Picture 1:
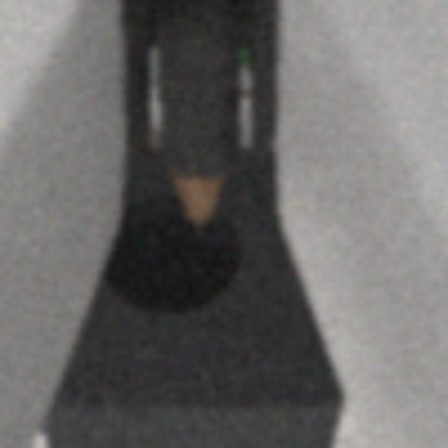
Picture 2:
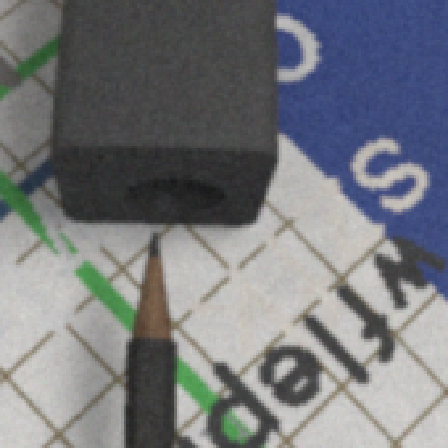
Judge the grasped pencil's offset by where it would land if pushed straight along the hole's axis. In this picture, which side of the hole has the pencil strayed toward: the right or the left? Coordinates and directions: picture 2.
It has strayed toward the left.
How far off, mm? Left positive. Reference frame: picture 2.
3.2 mm
